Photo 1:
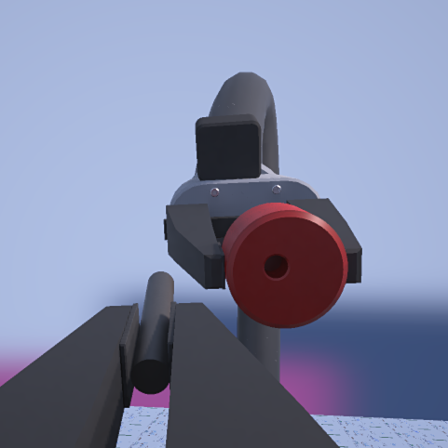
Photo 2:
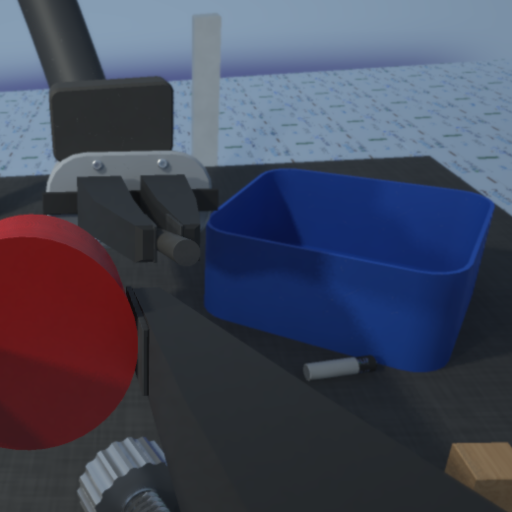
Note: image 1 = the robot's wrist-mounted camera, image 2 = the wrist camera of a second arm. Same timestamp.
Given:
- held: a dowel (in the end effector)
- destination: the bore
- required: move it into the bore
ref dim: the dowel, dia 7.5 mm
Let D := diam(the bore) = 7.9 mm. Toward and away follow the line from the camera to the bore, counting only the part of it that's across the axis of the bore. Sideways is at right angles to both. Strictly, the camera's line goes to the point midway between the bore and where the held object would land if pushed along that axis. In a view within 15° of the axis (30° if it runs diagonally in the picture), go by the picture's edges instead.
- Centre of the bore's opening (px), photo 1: (276, 267)
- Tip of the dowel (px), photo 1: (161, 284)
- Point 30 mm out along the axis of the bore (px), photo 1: (292, 287)
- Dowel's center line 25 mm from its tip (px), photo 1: (157, 316)
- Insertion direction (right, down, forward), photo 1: [0.01, -0.21, 0.98]
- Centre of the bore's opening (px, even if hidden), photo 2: (50, 293)
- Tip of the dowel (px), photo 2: (186, 253)
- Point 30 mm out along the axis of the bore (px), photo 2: (53, 265)
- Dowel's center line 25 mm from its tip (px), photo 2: (171, 245)
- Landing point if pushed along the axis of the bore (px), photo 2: (211, 278)
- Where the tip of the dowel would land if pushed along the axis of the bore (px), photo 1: (164, 264)

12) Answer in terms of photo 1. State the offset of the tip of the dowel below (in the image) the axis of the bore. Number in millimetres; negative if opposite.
-1

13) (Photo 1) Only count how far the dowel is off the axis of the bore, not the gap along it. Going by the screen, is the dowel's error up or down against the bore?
The error is up on the screen.

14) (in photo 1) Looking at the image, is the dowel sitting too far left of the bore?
Yes

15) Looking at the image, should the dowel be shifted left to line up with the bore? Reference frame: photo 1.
No

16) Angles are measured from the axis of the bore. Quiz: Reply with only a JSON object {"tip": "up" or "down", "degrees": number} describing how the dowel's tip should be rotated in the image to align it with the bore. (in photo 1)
{"tip": "down", "degrees": 6}

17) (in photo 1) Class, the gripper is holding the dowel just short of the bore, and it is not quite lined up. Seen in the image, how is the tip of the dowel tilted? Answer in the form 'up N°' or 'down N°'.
up 6°
